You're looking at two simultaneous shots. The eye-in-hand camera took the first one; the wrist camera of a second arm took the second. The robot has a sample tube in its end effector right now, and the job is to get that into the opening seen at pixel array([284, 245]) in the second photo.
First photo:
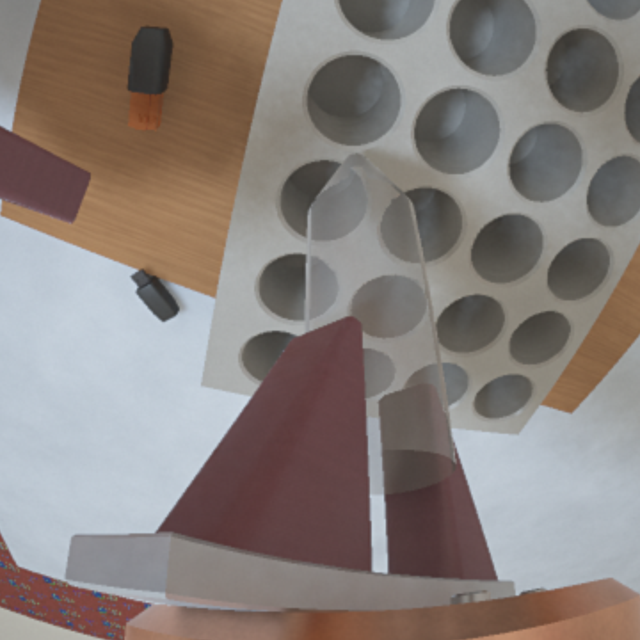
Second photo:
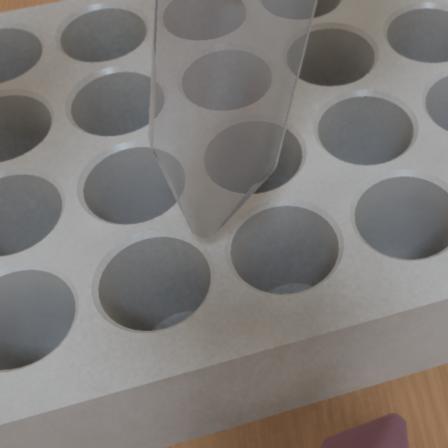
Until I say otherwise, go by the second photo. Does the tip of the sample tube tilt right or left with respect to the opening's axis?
left

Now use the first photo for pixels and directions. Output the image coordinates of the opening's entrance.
[324, 203]

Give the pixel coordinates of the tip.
[356, 162]

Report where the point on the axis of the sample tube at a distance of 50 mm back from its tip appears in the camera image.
[367, 294]

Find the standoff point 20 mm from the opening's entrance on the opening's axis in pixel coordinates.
[325, 230]

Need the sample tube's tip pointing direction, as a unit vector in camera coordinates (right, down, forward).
[0.00, -0.75, 0.66]

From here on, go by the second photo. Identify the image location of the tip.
[203, 227]

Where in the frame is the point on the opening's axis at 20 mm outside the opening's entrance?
[277, 194]

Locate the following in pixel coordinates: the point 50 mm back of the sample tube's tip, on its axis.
[230, 38]

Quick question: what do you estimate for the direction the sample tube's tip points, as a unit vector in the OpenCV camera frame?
[-0.26, 0.59, 0.76]

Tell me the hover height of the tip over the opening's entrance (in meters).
0.0096 m

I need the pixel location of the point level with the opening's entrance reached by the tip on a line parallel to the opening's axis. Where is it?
[210, 250]

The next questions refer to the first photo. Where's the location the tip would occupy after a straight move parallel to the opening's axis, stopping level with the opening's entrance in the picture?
[353, 153]

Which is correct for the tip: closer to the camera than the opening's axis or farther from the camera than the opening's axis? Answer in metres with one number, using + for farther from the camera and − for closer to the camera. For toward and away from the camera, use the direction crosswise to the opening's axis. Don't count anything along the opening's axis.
-0.0157

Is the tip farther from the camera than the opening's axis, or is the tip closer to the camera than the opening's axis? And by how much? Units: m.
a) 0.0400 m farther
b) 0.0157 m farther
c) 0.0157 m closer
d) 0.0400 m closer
c
